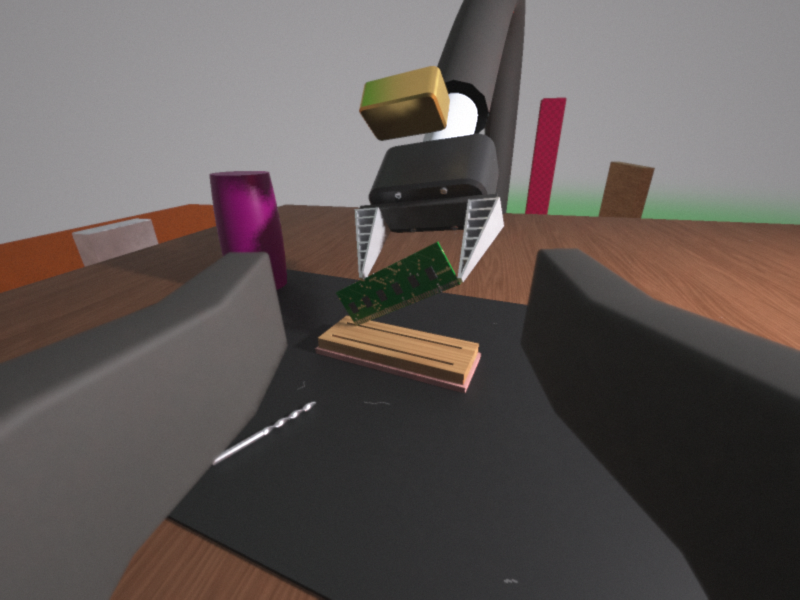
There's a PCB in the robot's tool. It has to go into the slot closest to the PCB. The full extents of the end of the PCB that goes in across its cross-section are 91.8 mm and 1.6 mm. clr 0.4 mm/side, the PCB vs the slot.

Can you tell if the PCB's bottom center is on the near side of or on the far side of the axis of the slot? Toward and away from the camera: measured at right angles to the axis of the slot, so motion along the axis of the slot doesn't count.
Near side
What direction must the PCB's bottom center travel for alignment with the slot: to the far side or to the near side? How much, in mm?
Far side, 3.0 mm
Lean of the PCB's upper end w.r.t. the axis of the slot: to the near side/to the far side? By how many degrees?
Far side, 11.4°
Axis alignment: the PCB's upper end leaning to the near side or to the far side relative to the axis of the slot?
Far side
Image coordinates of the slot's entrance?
(400, 334)
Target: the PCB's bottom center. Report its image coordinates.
(403, 307)
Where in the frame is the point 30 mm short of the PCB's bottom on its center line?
(381, 269)
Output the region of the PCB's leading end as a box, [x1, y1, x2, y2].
[358, 285, 457, 325]
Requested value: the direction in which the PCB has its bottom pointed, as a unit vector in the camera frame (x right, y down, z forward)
[0.49, 0.85, 0.19]
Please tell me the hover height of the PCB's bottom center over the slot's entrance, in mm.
23.8 mm
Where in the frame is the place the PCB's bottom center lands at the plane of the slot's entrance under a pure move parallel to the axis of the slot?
(403, 336)
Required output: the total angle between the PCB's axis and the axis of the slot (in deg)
31.2°
